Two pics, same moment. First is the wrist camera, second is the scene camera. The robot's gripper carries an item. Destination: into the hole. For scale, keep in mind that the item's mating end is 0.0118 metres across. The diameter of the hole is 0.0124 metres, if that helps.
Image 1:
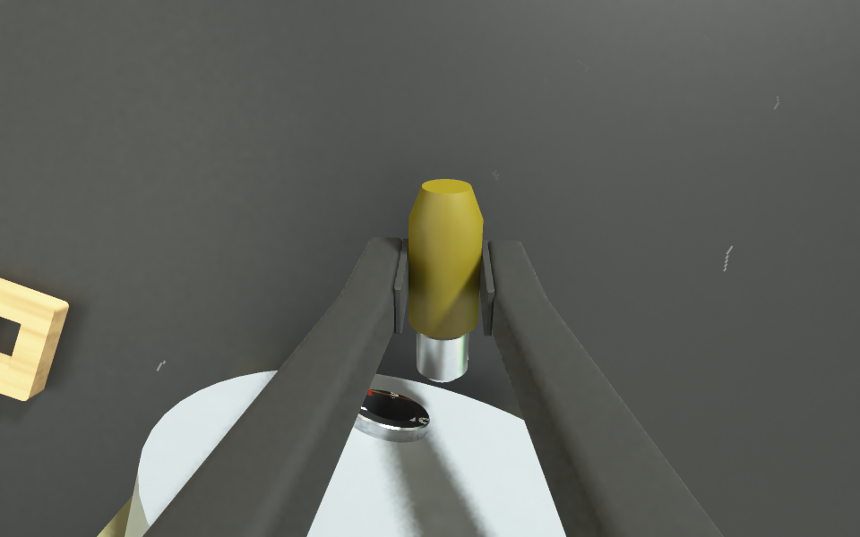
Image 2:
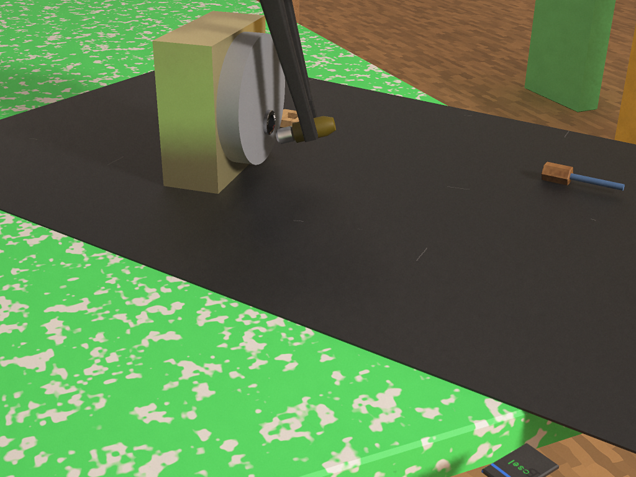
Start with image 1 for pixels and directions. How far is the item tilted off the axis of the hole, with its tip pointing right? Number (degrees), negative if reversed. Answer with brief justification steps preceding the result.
Tip at (441, 371)
30 mm back along its center line: (444, 254)
If it were straight, that would be at (476, 248)
The difference has a component of 29.5 px left
At about 4.58 px/mm, that's 29.5 / 4.58 = 6.4 mm
Its back end leans asin(6.4 / 30) = 12° that way, so its tip points right
Final answer: +12

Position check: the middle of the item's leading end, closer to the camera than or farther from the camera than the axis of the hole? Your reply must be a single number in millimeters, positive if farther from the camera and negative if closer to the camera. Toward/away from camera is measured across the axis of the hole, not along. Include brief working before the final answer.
Image 1: tip at (441, 371), hole at (389, 407)
Image 2: tip at (277, 137), hole at (271, 122)
Let g be the gap along the axis, d the offset away from image 1's camera, and s the offset to the right in image 1
s ≈ 9.4 mm
In image 1 it looks 10.9 mm out along the axis: 0.92 g + 0.39 d - 0.01 s = 10.9
In image 2 it looks 10.4 mm across the axis (down is positive): 0.97 d + 0.25 s = 10.4
Solving: g = 8.4 mm, d = 8.3 mm
Final answer: +8.3

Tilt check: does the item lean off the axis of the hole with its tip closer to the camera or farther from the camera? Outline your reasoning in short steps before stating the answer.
If it were straight, the item would be seen about 72° from end-on
It's seen about 55° from end-on
Its back end leans 72 - 55 = 17° closer to the camera, so its tip points farther from the camera
Final answer: Farther

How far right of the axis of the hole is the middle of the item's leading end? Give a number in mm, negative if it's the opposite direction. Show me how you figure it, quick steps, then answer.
Tip at (441, 371), hole at (389, 407)
Gap along the axis ≈ 8.6 mm
Pushed straight in, it lands at (432, 405)
Its miss has a component of 41.2 px right
Scale that way ≈ 4.37 px/mm
Offset = 41.2 / 4.37 = 9.4 mm
Final answer: +9.4

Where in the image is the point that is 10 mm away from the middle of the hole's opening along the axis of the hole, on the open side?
(400, 365)

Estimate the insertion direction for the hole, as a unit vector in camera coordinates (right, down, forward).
[-0.26, 0.95, 0.16]

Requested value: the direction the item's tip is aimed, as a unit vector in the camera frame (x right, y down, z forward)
[-0.01, 0.91, 0.42]

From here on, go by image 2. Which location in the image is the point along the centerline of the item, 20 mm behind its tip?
(302, 131)

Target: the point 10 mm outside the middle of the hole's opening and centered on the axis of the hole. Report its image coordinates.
(283, 123)

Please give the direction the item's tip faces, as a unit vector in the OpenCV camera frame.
[-0.97, 0.20, 0.16]

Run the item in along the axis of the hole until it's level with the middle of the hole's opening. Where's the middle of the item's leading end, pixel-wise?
(266, 135)

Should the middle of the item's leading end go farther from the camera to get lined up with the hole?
Yes

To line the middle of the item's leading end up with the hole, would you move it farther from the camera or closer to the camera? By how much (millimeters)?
6.9 mm farther
